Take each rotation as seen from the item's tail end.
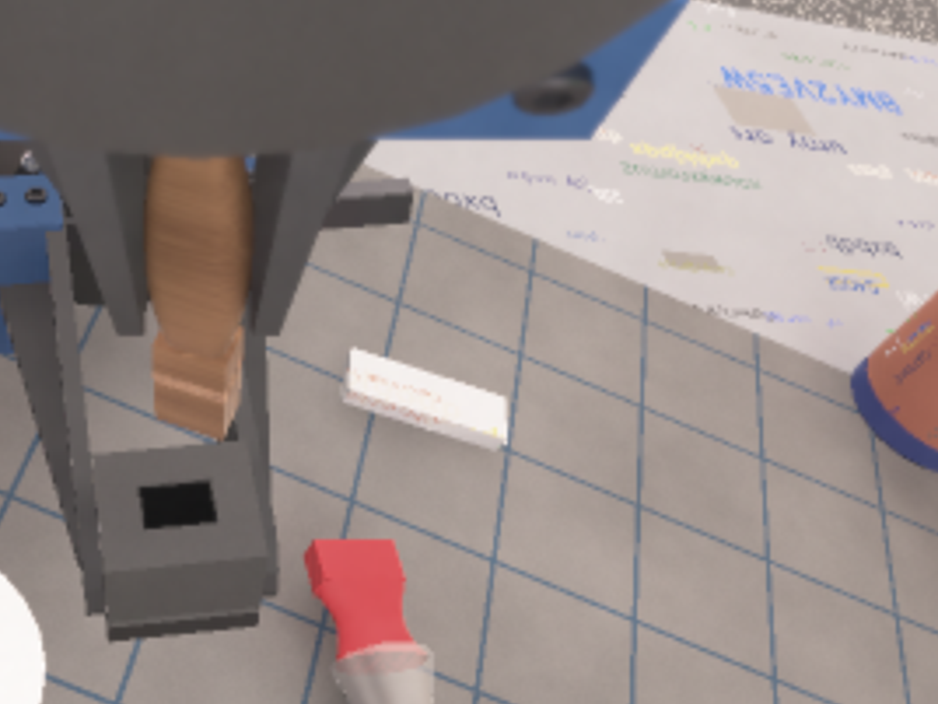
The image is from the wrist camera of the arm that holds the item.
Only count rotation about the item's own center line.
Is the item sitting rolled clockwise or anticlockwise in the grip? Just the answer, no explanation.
clockwise
